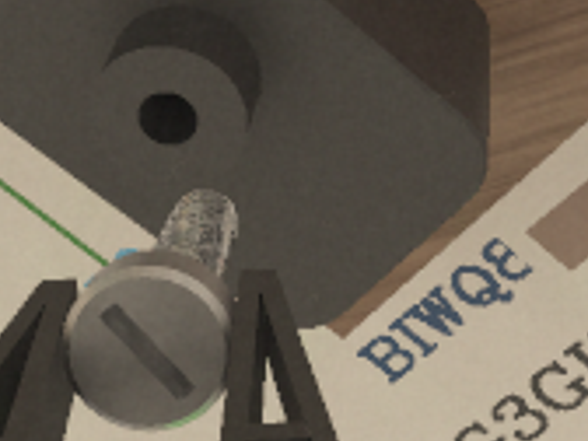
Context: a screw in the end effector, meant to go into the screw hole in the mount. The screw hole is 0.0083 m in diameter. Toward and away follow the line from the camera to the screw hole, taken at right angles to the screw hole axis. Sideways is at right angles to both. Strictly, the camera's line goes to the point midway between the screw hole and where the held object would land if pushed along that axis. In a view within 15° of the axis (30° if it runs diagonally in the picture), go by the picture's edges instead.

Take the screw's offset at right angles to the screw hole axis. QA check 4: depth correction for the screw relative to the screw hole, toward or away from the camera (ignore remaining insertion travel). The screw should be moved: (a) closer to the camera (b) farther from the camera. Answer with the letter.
b
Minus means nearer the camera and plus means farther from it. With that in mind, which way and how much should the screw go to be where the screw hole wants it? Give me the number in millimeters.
+6 mm
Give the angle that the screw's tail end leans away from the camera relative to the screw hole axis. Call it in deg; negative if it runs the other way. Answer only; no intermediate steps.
-19
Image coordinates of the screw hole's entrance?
[167, 119]
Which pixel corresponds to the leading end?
[205, 220]
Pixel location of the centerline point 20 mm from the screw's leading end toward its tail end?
[186, 264]
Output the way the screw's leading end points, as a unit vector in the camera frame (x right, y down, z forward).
[-0.04, -0.18, 0.98]
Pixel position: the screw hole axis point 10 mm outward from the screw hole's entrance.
[153, 154]
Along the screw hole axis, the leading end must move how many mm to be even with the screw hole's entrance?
30 mm
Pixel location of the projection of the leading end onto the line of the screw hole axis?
[119, 236]
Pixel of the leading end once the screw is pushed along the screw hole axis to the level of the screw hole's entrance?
[243, 104]
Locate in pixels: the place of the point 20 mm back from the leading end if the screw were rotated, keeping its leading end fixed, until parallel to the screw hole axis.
[174, 318]
